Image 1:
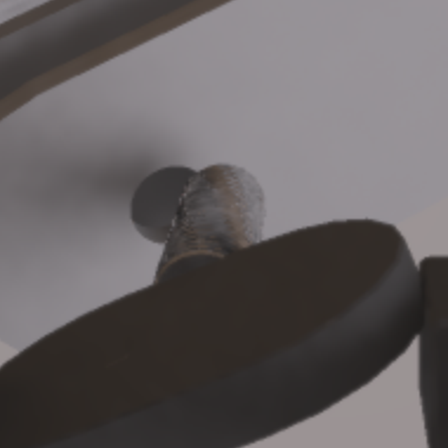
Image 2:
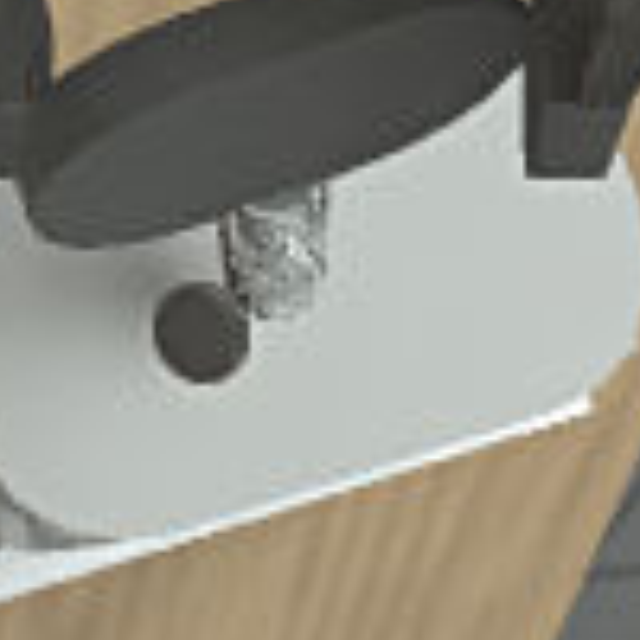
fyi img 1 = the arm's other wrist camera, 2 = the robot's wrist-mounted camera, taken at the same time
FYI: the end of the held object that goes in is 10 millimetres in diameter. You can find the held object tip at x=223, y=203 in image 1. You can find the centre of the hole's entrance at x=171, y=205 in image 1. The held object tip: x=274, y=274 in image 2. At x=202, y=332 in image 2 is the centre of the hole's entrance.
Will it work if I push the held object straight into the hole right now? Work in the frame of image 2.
Not yet. Swing the held object's tail end 17 deg down in the image and 18 deg away from the camera, pivoting on its leading end. Move the held object 2.9 mm down in the image and 4.6 mm towards the camera. Then slide it straight in.
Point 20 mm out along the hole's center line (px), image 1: x=226, y=276
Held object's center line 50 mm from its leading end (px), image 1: x=183, y=383
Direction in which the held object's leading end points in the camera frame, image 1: [0.00, -0.27, 0.96]
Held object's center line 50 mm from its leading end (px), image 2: x=270, y=71
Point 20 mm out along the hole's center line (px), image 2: x=279, y=305
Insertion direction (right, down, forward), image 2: [-0.39, 0.11, 0.92]
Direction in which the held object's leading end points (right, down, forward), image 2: [0.00, 0.27, 0.96]
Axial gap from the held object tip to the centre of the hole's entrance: 11.0 mm
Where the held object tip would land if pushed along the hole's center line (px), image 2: x=232, y=290
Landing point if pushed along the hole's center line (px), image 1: x=193, y=167
